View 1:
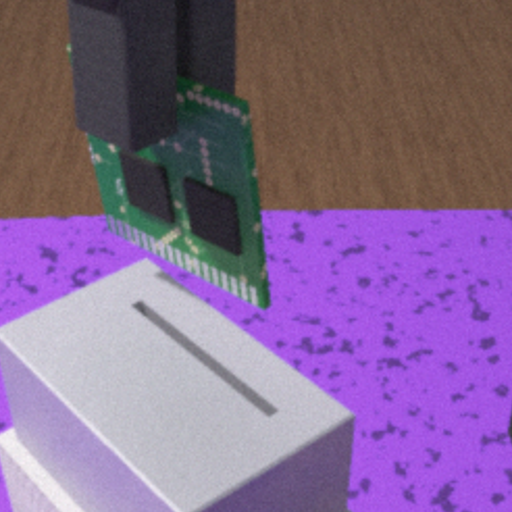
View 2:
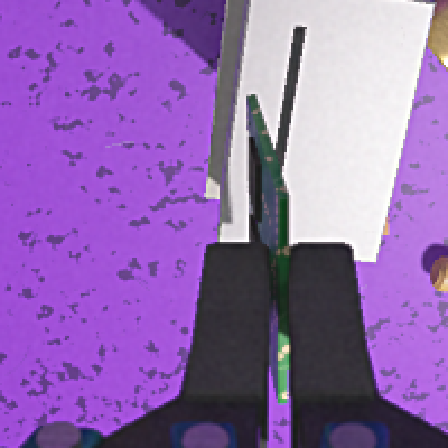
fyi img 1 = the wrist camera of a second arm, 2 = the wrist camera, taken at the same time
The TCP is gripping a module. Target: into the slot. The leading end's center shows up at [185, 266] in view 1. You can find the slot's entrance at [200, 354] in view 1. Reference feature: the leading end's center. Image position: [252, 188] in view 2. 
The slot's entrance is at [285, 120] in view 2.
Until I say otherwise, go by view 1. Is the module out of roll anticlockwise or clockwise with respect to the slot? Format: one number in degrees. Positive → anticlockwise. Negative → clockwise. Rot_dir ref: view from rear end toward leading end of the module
8

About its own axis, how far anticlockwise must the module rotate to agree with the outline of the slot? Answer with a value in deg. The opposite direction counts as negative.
-8

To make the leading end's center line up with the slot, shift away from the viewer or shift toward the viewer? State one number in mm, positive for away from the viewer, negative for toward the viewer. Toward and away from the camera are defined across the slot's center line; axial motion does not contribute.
-10.6

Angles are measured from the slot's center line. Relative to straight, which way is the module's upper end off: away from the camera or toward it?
Its upper end is off toward the camera.

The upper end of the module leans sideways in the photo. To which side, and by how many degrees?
Left, 5°
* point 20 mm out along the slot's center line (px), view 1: [195, 251]
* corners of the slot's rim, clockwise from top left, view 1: [130, 305], [140, 300], [279, 410], [268, 417]
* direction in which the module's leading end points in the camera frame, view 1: [0.12, 0.70, 0.70]
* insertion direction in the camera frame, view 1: [0.03, 0.75, 0.66]
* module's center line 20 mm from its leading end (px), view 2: [267, 248]
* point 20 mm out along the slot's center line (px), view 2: [290, 167]
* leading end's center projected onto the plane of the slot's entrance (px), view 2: [252, 164]
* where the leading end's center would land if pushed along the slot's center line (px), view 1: [188, 314]

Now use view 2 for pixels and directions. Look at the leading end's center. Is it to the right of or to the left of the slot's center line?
left

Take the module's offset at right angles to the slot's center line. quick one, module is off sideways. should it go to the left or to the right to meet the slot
to the right
